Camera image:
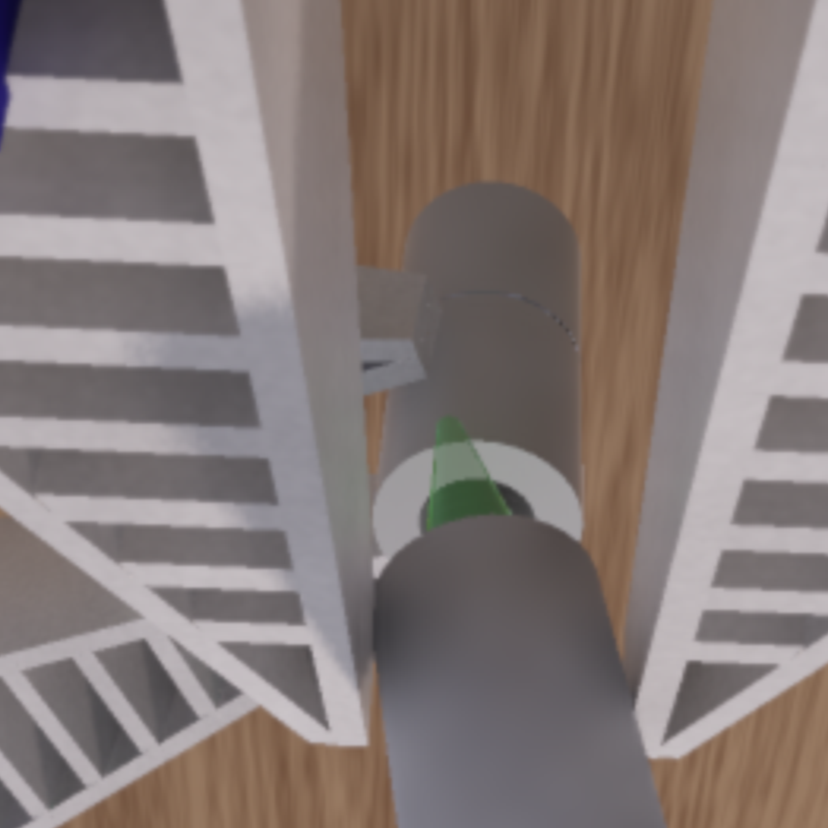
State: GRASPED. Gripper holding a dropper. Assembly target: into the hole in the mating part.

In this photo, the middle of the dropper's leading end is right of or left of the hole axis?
Left
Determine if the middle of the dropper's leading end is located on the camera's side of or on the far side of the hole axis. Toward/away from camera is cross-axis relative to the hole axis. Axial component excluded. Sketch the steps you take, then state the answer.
Leading end at (449, 425), hole at (477, 524)
Gap along the axis ≈ 0.3 mm
Pushed straight in, it lands at (449, 423)
Its miss has a component of 98.9 px towards the camera
Scale that way ≈ 9.52 px/mm
Offset = 98.9 / 9.52 = 10.4 mm
=> Camera's side
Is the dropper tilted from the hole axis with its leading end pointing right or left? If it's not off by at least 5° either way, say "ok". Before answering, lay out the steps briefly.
Leading end at (449, 425)
30 mm back along its center line: (503, 694)
If it were straight, that would be at (427, 699)
The difference has a component of 75.7 px right
At about 14.75 px/mm, that's 75.7 / 14.75 = 5.1 mm
Its rear end leans asin(5.1 / 30) = 10° that way, so its leading end points left
=> Left
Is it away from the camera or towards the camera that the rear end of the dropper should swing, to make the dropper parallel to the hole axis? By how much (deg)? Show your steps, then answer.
If it were straight, the dropper would be seen about 38° from end-on
It's seen about 38° from end-on
Its rear end leans 38 - 38 = 0°
=> 0°
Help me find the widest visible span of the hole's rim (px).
118 px
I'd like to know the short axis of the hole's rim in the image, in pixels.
89 px
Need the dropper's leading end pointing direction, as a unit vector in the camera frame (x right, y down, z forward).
[-0.16, -0.71, 0.69]
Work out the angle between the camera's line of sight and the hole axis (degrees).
41°
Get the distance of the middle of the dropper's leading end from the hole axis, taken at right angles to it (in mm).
10.8 mm
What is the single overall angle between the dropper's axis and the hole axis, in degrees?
10°
